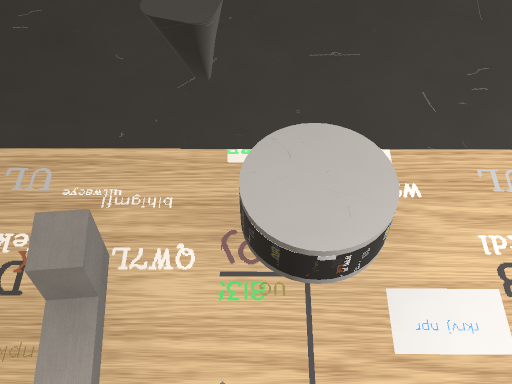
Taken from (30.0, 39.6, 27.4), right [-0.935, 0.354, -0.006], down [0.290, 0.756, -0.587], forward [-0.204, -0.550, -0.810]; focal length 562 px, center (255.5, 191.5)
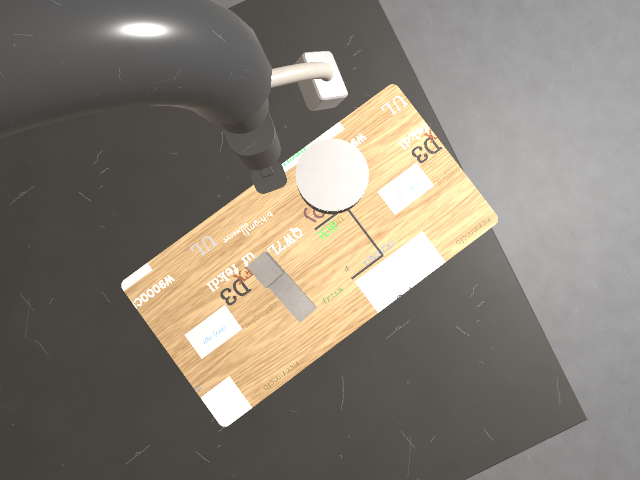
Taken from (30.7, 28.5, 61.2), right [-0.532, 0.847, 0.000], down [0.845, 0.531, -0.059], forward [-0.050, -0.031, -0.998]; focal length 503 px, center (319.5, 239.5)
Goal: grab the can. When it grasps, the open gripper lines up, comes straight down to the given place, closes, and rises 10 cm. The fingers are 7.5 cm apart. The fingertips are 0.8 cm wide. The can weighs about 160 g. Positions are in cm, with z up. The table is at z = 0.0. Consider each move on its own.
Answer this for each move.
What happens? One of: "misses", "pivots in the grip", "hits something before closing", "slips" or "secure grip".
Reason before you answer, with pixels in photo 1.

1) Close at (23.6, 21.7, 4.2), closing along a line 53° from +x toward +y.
Open fingertips: (229, 214) and (270, 109)
Their height above the table: 4.2 cm
Way in: clear.
Between the pads: nothing. They close 0.7 cm short of it.
Answer: misses

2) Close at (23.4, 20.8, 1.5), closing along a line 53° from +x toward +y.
Open fingertips: (228, 228) and (266, 129)
Their height above the table: 1.5 cm
Way in: clear.
The fingers overlap it by 2.0 cm from their tips.
They meet a corner or a slope.
That's too steep for friction to hold.
Answer: slips
